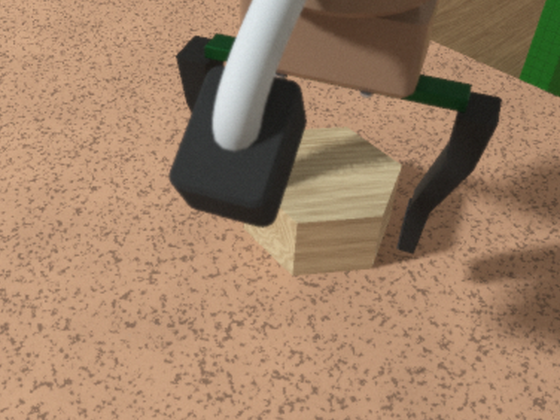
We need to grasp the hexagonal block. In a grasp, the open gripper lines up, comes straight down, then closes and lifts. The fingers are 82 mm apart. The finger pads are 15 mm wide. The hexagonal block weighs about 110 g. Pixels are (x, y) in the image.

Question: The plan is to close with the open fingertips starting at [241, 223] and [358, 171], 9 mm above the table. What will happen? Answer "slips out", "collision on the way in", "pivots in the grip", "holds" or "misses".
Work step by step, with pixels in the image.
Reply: Way in: clear.
The fingers overlap it by 29 mm from their tips.
Width at the pads: 73 mm
Once gripped, the pads press on it head-on.
Weight: about 110 g
Center of mass: [320, 197], 15 mm horizontally from the middle of where it's gripped
The pads can hold that.
Answer: holds
